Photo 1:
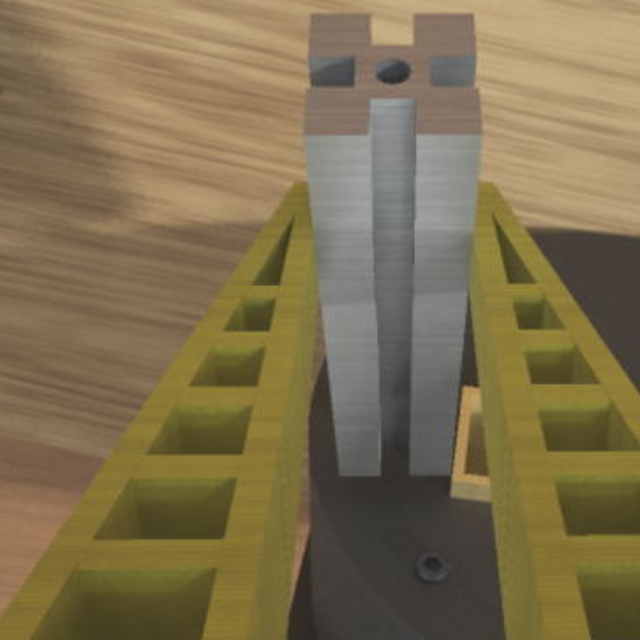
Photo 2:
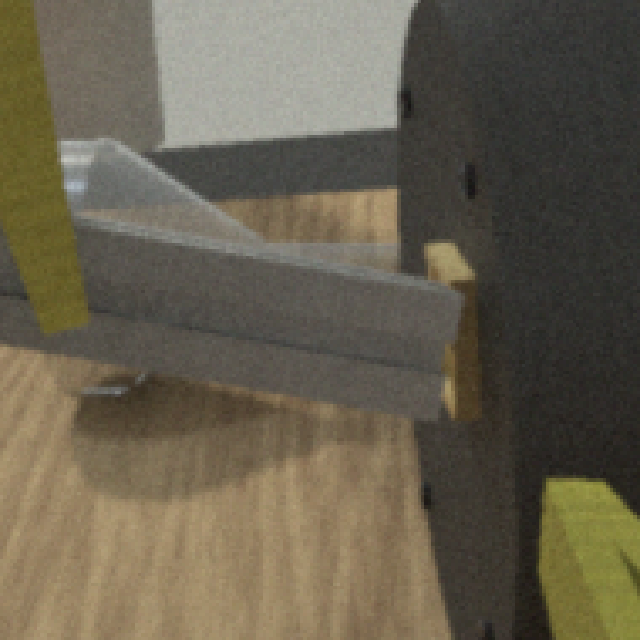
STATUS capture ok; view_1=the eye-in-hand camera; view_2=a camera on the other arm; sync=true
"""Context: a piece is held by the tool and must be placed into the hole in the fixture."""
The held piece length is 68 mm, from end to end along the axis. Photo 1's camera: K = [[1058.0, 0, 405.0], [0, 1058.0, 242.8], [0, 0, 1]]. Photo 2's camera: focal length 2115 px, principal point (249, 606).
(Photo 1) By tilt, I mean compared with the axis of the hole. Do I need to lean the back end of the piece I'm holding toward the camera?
No.
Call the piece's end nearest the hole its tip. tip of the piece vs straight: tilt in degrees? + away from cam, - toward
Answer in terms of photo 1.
+17°
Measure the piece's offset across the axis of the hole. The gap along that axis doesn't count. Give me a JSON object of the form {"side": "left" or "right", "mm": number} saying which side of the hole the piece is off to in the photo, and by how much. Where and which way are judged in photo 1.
{"side": "left", "mm": 18.0}
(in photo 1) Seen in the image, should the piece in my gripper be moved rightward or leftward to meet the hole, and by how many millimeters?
Rightward, 18.0 mm
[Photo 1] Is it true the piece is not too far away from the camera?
Yes
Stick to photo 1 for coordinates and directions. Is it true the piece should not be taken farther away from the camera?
No
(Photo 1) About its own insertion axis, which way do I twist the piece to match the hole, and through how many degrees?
Clockwise, through 8 degrees.
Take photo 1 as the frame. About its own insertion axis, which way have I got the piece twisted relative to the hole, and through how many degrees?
Counterclockwise, through 8 degrees.
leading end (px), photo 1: (394, 425)
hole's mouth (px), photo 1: (521, 439)
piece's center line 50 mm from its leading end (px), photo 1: (393, 202)
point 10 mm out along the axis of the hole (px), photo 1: (529, 389)
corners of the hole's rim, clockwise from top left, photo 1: (472, 394), (575, 407), (575, 488), (463, 473)
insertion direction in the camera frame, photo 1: [-0.04, 0.79, 0.61]
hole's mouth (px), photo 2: (440, 331)
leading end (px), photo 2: (438, 350)
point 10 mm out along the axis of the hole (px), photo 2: (363, 339)
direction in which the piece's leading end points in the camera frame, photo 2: [0.98, 0.16, 0.15]
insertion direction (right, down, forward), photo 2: [0.99, -0.11, 0.04]
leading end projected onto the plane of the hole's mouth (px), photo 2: (462, 348)
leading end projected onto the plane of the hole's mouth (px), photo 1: (394, 439)
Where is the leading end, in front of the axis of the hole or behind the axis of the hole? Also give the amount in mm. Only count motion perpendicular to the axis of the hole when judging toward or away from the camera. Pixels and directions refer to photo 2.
in front, 18.1 mm
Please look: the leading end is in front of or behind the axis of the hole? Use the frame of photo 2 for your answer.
in front
